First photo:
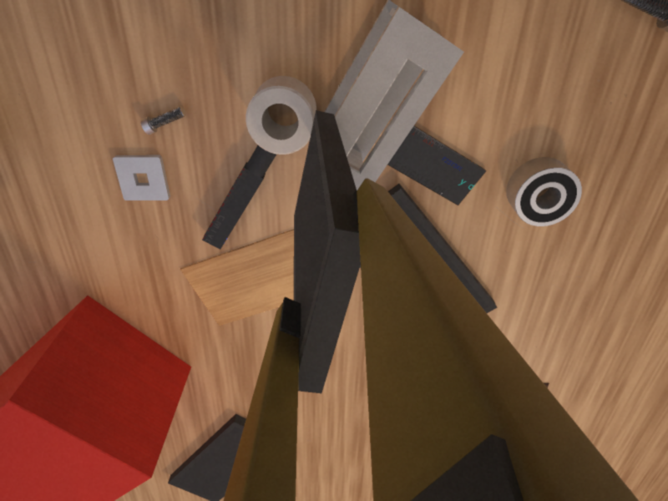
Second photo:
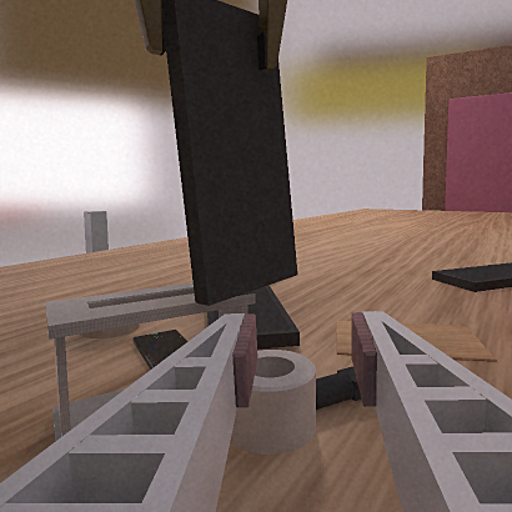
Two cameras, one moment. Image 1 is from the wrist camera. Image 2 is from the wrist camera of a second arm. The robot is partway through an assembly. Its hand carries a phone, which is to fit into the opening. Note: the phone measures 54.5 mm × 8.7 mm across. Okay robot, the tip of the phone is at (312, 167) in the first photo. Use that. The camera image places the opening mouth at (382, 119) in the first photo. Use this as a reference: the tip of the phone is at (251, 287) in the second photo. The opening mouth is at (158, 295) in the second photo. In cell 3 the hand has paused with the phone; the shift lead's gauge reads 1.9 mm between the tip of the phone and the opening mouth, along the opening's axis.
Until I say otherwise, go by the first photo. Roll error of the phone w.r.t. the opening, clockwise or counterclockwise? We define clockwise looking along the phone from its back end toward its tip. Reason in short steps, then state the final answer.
Across its tip, its midline runs from (304, 165) to (321, 168)
Matched to the opening, that would run from (305, 163) to (320, 171)
So it's rolled about 17° counterclockwise
=> counterclockwise
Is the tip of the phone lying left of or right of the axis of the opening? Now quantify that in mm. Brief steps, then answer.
Tip at (312, 167), opening at (382, 119)
Gap along the axis ≈ 1.9 mm
Pushed straight in, it lands at (313, 165)
Its miss has a component of 71.7 px left
Scale that way ≈ 2.08 px/mm
Offset = 71.7 / 2.08 = 34.5 mm
=> left, 34.5 mm
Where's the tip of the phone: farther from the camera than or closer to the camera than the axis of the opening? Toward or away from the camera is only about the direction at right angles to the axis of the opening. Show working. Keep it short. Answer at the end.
The first photo: tip at (312, 167), opening at (382, 119)
The second photo: tip at (251, 287), opening at (158, 295)
Let g be the gap along the axis, d the offset away from the first photo's camera, and s the offset to the right in the first photo
s ≈ -34.5 mm
In the first photo it looks 11.0 mm out along the axis: 0.29 g + 0.92 d + 0.25 s = 11.0
In the second photo it looks -0.1 mm out along the axis: 0.97 g + 0.19 d + 0.17 s = -0.1
Solving: g = 1.9 mm, d = 20.7 mm
=> farther
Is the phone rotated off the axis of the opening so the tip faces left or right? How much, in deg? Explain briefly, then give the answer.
Tip at (312, 167)
50 mm back along its center line: (317, 210)
If it were straight, that would be at (307, 214)
The difference has a component of 10.0 px right
At about 2.51 px/mm, that's 10.0 / 2.51 = 4.0 mm
Its back end leans asin(4.0 / 50) = 5° that way, so its tip points left
=> left, 5°
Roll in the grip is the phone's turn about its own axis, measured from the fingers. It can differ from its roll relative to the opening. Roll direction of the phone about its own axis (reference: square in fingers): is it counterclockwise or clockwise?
counterclockwise
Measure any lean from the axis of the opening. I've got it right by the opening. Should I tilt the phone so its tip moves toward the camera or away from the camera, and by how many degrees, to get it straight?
Tip toward the camera, 2°
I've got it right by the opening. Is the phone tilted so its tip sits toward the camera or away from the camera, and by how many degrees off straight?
Tip away from the camera, 2°
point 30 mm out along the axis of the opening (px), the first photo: (388, 140)
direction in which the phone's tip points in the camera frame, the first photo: [-0.07, -0.50, 0.86]
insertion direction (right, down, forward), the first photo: [0.01, -0.53, 0.85]
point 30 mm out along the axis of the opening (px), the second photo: (156, 226)
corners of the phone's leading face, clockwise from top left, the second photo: (195, 303), (284, 273), (297, 275), (208, 306)
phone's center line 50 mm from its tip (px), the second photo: (240, 175)
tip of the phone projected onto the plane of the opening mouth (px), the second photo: (251, 292)
